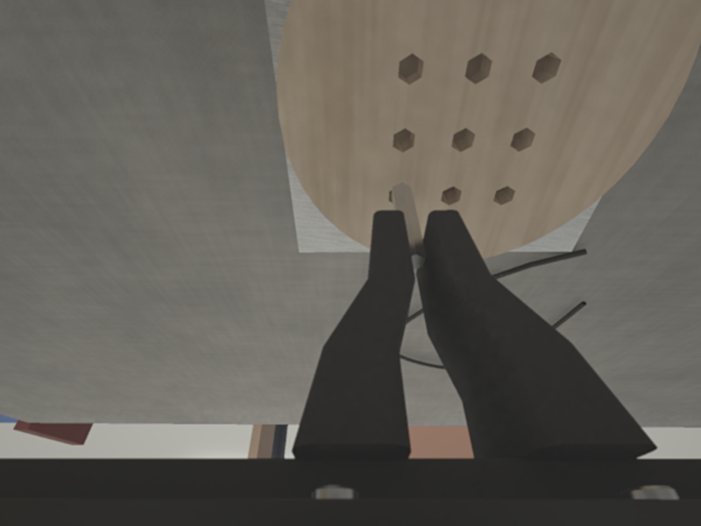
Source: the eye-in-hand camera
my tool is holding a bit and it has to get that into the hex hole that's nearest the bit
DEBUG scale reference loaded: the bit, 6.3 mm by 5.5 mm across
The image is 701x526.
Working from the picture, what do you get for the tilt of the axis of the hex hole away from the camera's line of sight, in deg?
30°

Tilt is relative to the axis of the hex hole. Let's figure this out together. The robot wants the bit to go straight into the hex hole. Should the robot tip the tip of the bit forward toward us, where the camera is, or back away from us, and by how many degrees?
Back away from us, 6 degrees.

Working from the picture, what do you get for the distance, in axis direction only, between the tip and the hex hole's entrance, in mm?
3.2 mm

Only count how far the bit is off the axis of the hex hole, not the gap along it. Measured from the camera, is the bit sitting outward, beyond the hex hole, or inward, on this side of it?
Inward

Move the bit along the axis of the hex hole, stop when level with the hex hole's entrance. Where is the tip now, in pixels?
(399, 185)

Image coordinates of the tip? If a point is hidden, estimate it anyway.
(401, 190)

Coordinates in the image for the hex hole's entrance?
(398, 196)

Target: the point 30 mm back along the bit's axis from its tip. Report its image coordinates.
(414, 261)

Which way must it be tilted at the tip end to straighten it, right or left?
left
